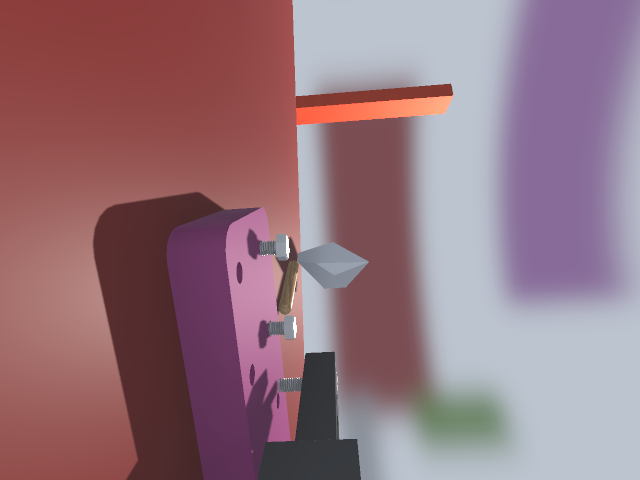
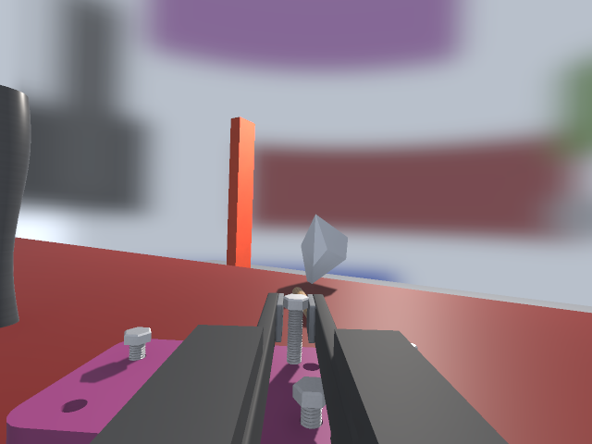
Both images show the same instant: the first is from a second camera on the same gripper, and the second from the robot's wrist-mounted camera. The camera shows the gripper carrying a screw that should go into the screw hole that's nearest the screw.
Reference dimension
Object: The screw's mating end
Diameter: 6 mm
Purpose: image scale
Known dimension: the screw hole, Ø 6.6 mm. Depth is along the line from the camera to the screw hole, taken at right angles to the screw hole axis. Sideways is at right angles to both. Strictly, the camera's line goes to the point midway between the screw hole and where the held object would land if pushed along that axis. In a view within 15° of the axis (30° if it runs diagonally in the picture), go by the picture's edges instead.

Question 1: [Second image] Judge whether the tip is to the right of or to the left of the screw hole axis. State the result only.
left

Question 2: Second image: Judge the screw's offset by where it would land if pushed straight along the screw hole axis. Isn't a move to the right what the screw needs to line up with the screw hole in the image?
Yes

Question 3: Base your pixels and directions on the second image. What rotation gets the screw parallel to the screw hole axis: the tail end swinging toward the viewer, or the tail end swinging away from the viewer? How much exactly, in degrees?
0°

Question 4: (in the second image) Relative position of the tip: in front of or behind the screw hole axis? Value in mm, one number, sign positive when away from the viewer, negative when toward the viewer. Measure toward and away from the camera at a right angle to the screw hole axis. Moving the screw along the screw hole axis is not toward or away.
1.3

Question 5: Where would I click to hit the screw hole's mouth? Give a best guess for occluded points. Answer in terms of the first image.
[278, 400]

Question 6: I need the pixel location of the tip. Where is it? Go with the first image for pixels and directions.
[279, 385]

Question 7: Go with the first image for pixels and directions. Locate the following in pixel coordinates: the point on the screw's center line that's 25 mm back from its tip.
[336, 382]

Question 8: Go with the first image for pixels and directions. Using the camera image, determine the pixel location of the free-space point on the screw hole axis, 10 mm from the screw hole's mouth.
[300, 399]

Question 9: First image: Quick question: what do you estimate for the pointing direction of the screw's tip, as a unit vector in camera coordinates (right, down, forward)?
[-1.00, 0.06, 0.05]

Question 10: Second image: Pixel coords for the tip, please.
[294, 361]

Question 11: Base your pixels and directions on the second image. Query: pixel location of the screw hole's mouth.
[311, 366]

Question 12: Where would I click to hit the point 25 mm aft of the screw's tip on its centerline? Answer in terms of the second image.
[296, 297]

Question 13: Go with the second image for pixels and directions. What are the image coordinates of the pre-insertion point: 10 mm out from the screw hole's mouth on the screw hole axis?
[312, 340]

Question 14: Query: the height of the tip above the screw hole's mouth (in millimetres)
1.1 mm

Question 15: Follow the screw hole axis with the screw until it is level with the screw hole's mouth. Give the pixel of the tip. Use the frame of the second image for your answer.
[293, 364]

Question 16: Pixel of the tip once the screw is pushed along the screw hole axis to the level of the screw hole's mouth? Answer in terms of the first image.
[277, 385]
